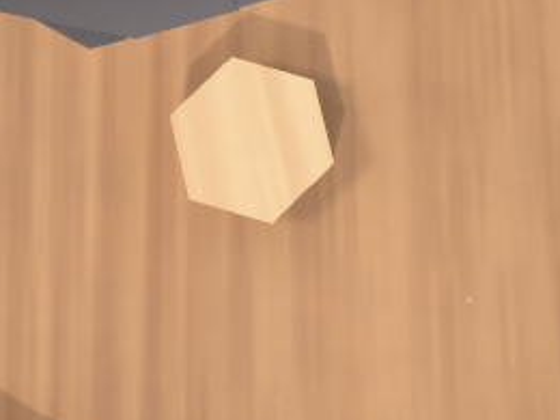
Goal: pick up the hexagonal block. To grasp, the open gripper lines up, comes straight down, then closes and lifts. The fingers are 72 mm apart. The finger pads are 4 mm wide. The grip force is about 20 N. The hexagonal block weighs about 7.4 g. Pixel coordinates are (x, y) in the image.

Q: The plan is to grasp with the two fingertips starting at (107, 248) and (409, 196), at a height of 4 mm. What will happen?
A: A finger catches its edge, and pushes it aside.
